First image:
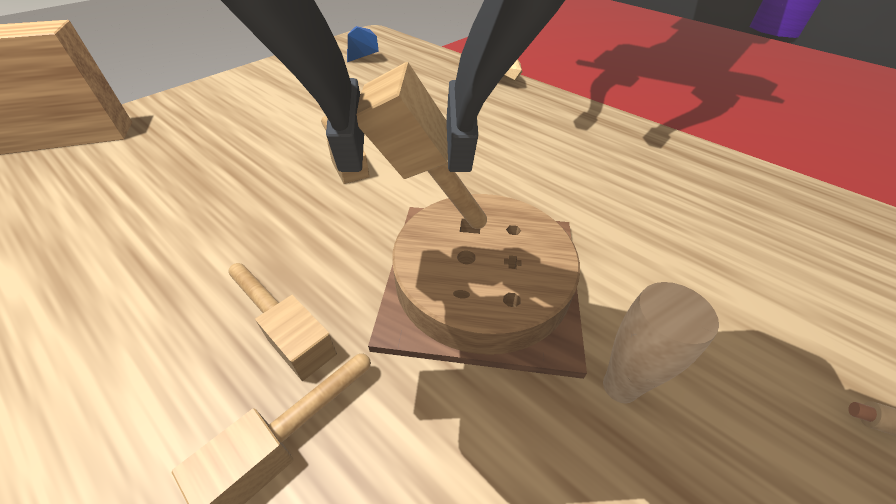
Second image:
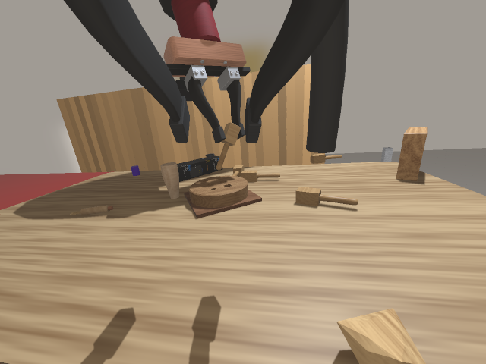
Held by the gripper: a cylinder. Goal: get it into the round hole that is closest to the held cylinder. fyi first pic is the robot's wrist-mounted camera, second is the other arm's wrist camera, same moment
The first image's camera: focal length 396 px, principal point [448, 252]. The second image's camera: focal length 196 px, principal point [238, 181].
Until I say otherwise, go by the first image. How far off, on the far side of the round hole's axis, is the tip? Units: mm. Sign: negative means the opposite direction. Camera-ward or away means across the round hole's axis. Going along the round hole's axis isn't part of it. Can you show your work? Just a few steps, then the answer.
The first image: tip at [481, 225], round hole at [466, 257]
The second image: tip at [218, 170], round hole at [222, 181]
Let g be the gap along the axis, d the offset away from the first image's camera, and s the offset to the right in the first image
s ≈ 5.1 mm
In the first image it looks 13.0 mm out along the axis: 0.67 g + 0.74 d - 0.02 s = 13.0
In the second image it looks 16.9 mm out along the axis: 0.95 g - 0.29 d - 0.1 s = 16.9
Solving: g = 18.6 mm, d = 0.9 mm
So: 0.9
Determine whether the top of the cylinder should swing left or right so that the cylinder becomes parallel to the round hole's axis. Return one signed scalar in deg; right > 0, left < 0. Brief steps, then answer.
Tip at [481, 225]
50 mm back along its center line: [409, 129]
If it were straight, that would be at [494, 103]
The difference has a component of 82.2 px left
At about 3.29 px/mm, that's 82.2 / 3.29 = 25.0 mm
Its top leans asin(25.0 / 50) = 30° that way, so its tip points right
So: 30
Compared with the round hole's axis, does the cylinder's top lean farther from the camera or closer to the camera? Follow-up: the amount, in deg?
Closer, 8°
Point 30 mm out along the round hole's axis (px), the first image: [470, 202]
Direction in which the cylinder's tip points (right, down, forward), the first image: [0.50, 0.54, 0.68]
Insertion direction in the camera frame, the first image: [-0.01, 0.68, 0.73]
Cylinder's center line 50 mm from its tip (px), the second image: [229, 135]
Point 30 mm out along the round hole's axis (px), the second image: [220, 161]
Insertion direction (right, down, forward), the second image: [0.08, 0.95, 0.31]
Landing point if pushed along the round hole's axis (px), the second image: [219, 182]
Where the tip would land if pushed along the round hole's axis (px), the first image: [478, 256]
